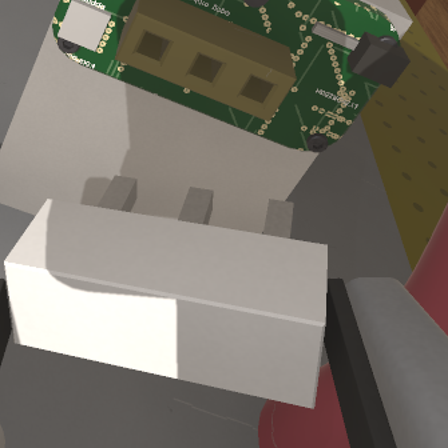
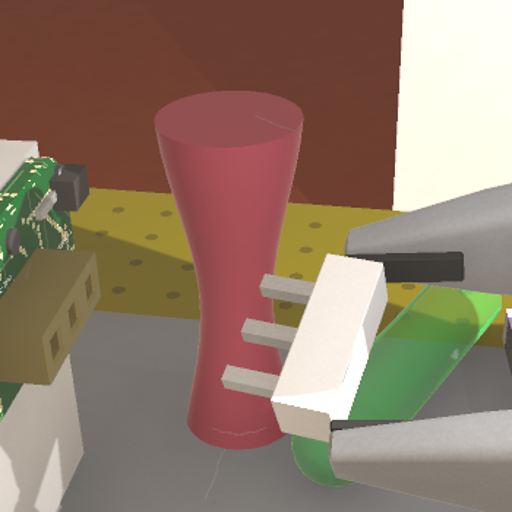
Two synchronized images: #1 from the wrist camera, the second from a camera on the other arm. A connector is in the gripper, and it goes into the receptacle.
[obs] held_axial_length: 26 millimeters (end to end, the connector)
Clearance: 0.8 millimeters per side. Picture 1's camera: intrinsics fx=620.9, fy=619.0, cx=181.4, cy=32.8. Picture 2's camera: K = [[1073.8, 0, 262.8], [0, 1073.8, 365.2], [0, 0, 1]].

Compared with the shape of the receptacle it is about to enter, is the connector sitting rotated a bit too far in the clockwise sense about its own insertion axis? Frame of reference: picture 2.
No

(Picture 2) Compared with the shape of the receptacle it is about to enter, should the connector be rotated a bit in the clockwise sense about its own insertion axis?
Yes

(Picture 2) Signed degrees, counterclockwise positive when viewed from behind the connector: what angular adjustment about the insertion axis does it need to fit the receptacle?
-25

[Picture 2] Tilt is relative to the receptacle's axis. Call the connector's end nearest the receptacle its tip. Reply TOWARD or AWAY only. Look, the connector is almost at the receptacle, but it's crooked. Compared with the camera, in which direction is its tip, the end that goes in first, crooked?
AWAY

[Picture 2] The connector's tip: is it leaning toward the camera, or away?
away

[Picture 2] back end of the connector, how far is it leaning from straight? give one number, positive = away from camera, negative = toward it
-10°

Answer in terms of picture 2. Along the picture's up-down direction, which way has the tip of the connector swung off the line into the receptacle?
Upward

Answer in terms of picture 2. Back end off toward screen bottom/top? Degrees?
Toward screen bottom, 7°

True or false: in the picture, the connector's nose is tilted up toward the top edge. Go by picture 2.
True
